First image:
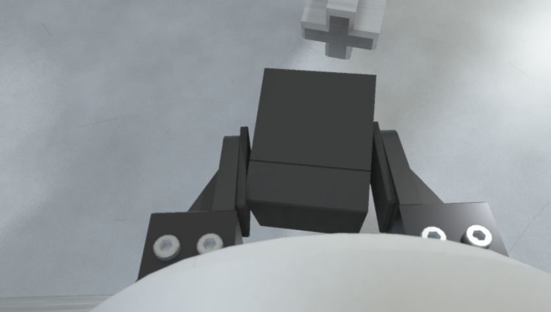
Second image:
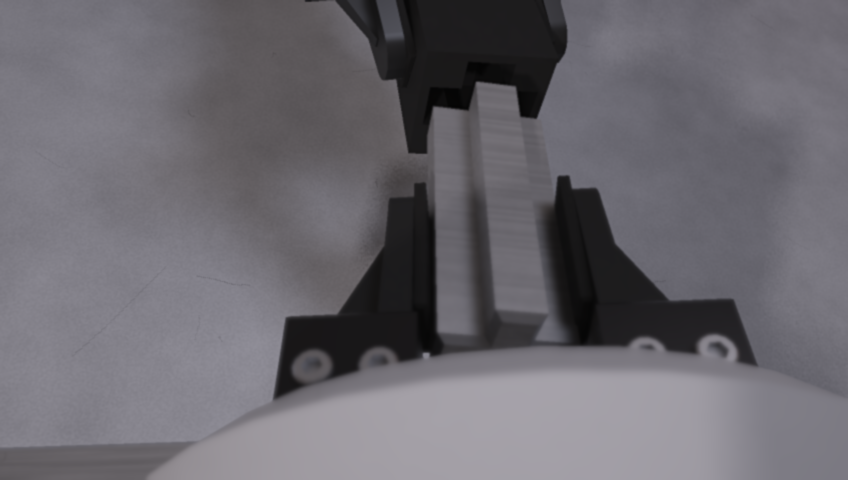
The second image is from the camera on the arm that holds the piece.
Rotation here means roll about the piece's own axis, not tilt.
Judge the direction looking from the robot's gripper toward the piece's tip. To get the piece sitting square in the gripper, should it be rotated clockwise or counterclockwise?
Counterclockwise

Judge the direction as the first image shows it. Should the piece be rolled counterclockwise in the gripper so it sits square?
No

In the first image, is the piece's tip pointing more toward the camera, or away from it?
Toward

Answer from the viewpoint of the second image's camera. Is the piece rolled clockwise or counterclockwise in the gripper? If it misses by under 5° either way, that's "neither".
Clockwise

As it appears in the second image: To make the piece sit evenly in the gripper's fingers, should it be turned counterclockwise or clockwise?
Counterclockwise
